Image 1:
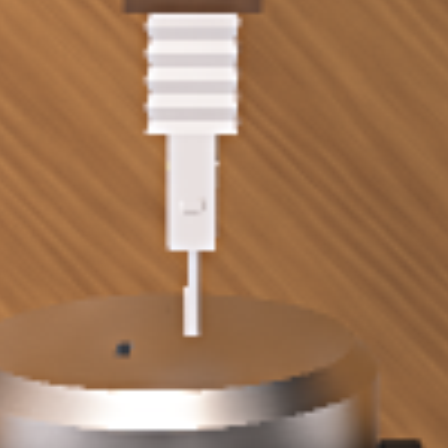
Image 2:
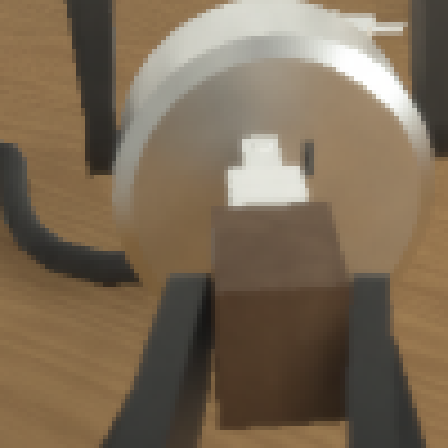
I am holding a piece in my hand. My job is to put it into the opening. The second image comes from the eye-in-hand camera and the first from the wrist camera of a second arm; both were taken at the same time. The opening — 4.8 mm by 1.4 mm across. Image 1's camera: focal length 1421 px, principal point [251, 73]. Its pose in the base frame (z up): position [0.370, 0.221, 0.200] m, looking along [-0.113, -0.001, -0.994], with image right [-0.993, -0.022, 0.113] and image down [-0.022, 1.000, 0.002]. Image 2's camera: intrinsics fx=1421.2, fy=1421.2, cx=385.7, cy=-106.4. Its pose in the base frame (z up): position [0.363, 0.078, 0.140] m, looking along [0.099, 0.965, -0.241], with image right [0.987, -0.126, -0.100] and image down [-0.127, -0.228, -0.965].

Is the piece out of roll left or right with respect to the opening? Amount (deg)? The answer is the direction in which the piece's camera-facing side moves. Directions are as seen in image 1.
Hard to tell from this view: somewhere between 14 degrees left and 17 degrees right. I'd look again from closer, or from another side.
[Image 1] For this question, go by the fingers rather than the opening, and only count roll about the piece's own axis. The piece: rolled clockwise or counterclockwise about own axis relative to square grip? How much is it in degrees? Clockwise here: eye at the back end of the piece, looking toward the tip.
Unclear from this view: somewhere between 7 degrees clockwise and 24 degrees counterclockwise. A closer look or another angle would help.
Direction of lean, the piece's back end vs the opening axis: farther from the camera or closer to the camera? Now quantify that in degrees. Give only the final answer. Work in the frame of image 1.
0 degrees
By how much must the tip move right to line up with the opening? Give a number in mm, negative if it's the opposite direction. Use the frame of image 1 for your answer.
-6.7
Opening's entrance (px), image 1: [123, 350]
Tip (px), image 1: [193, 330]
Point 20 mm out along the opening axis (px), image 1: [122, 141]
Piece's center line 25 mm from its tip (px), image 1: [195, 68]
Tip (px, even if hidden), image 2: [255, 165]
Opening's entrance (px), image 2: [307, 158]
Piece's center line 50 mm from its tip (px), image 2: [283, 351]
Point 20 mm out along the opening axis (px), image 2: [323, 217]
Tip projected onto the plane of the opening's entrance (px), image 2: [255, 160]
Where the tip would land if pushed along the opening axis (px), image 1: [193, 350]
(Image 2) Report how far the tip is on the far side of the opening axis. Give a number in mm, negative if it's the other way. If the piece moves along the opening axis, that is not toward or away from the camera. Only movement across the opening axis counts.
-1.5
